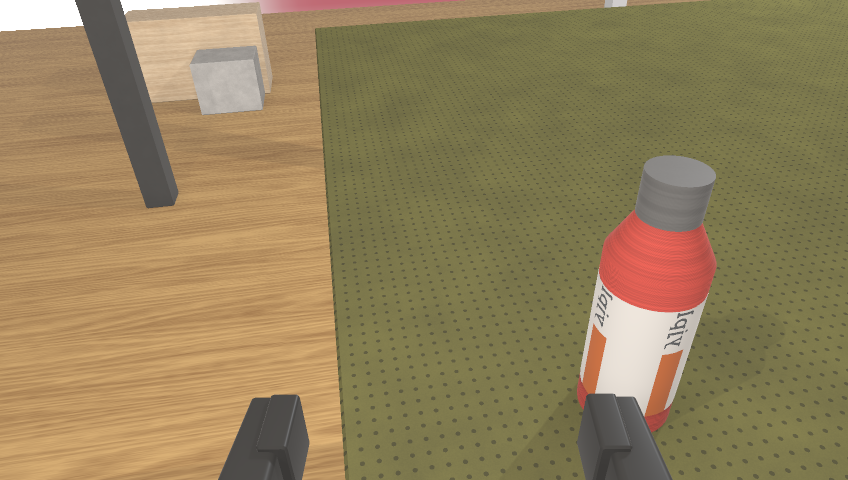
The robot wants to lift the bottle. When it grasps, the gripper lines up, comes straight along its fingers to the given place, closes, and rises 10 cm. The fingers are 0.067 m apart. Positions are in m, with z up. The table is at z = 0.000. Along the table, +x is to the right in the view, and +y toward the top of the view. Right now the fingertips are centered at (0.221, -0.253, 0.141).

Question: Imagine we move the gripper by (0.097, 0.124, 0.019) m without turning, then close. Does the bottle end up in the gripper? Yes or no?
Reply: No

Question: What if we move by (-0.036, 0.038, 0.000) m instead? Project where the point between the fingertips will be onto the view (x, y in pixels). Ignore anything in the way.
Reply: (318, 314)
